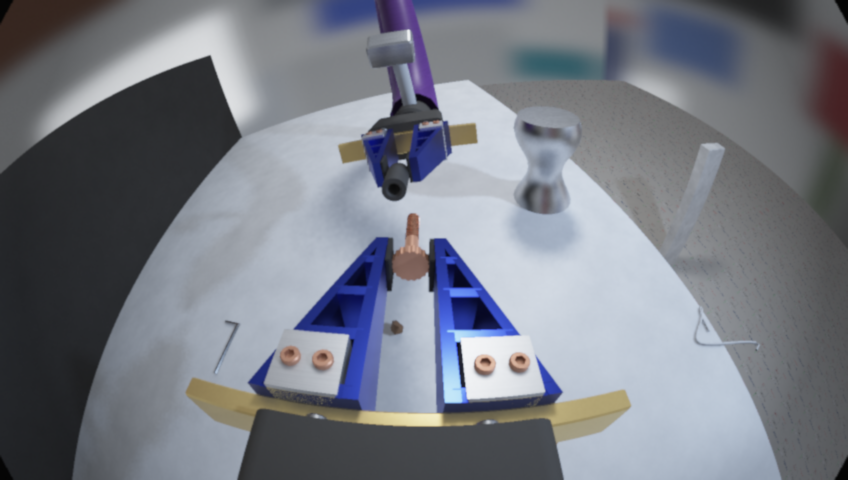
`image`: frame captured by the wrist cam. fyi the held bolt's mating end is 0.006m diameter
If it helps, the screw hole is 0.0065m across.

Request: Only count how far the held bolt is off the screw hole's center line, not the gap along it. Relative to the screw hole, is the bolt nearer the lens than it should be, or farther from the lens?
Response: Farther

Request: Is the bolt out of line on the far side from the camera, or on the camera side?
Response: On the far side from the camera, 4.8 mm.

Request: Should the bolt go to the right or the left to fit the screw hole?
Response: It should go to the left.

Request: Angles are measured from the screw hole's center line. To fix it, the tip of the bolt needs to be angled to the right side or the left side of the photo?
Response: It needs to be angled to the right side.

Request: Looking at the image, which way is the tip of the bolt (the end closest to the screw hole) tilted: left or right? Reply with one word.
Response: left

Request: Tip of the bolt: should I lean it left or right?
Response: Right.
